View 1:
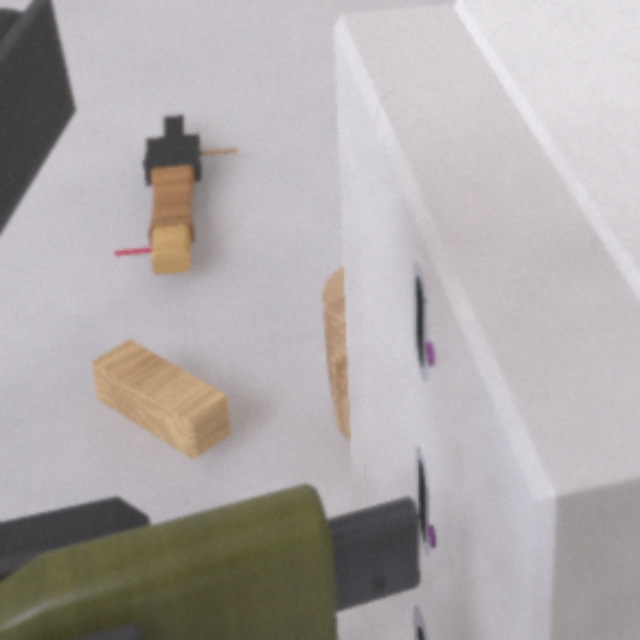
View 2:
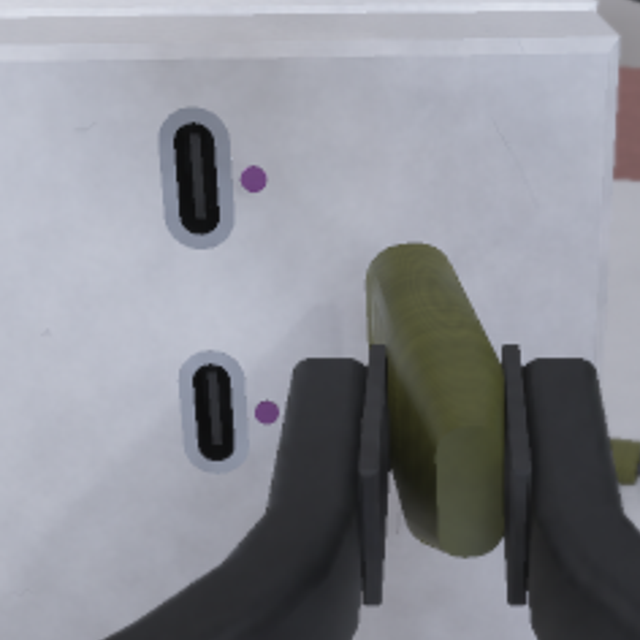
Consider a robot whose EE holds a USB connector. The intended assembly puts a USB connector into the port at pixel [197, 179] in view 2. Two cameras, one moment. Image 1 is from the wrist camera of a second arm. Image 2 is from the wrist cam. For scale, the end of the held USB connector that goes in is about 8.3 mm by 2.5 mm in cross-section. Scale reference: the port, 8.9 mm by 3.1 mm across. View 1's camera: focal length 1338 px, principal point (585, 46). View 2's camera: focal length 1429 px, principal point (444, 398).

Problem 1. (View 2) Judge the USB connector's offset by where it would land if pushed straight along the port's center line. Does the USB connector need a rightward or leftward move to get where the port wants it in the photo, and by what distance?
Leftward, 16 mm
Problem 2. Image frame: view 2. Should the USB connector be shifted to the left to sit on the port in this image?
Yes
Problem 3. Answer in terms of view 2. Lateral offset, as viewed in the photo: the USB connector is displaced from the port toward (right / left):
Right
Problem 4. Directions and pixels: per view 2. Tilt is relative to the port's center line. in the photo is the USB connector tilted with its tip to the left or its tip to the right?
left
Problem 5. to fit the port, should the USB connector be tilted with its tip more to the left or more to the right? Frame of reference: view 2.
right
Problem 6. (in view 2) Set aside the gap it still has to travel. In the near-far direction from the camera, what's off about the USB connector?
It's too far from the camera.
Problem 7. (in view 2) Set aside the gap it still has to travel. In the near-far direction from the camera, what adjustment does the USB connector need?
Move it nearer the camera.
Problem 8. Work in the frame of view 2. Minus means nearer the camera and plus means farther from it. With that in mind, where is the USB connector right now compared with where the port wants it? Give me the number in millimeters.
+7 mm
